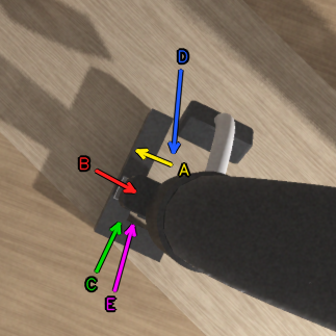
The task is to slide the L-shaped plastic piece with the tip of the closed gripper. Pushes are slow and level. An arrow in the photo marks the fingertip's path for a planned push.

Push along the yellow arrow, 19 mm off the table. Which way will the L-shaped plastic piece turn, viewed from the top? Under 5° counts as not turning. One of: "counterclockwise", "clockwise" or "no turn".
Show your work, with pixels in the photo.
The push goes from (170, 164) to (137, 150).
In the photo, it goes mostly left.
The center of mass is at (134, 192).
The push's line passes above the center of mass.
Pushing left, above the center of mass, turns it counterclockwise.
Answer: counterclockwise
